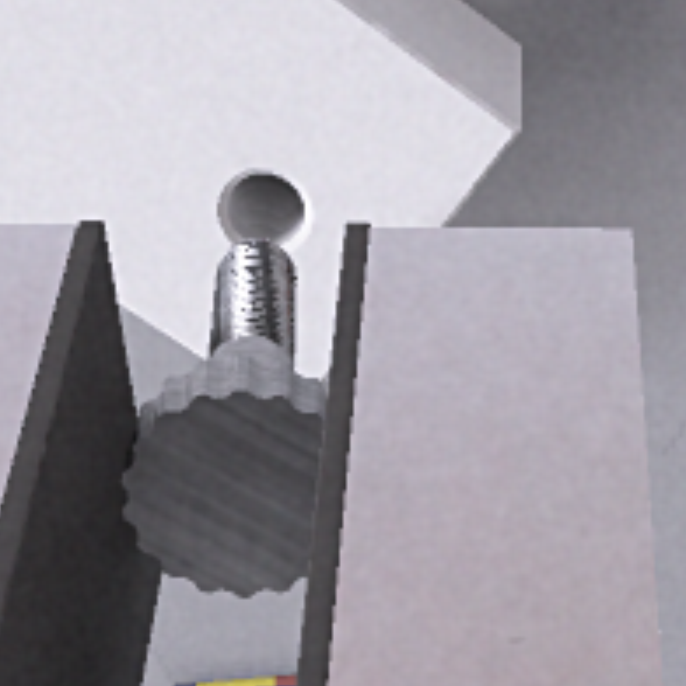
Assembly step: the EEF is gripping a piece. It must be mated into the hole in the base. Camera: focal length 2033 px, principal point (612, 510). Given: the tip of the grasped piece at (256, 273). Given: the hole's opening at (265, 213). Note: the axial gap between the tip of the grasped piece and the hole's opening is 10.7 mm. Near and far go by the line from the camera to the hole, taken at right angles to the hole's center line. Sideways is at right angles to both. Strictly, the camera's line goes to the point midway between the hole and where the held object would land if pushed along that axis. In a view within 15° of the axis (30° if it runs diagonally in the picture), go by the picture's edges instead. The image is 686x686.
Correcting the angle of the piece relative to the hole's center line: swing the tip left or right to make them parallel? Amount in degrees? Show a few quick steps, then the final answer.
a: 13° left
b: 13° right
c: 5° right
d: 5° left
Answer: Tip at (256, 273)
20 mm back along its center line: (248, 415)
If it were straight, that would be at (214, 404)
The difference has a component of 35.3 px right
At about 18.77 px/mm, that's 35.3 / 18.77 = 1.9 mm
Its tail end leans asin(1.9 / 20) = 5° that way, so its tip points left
So: c
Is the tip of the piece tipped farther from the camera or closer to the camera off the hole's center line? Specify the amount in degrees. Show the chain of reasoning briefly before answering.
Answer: If it were straight, the piece would be seen about 22° from end-on
It's seen about 23° from end-on
Its tail end leans 23 - 22 = 1° farther from the camera, so its tip points closer to the camera
So: 1° closer
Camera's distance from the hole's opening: 14.1 cm
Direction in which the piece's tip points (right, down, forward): [-0.13, -0.49, 0.86]
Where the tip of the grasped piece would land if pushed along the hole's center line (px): (275, 216)
